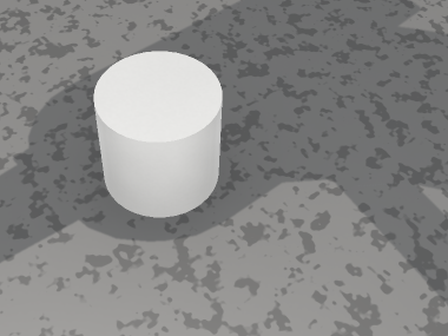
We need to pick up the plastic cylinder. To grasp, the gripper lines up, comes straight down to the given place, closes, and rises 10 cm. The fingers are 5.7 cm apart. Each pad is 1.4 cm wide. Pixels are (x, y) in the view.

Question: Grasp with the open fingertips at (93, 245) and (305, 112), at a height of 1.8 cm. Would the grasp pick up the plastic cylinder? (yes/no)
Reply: no
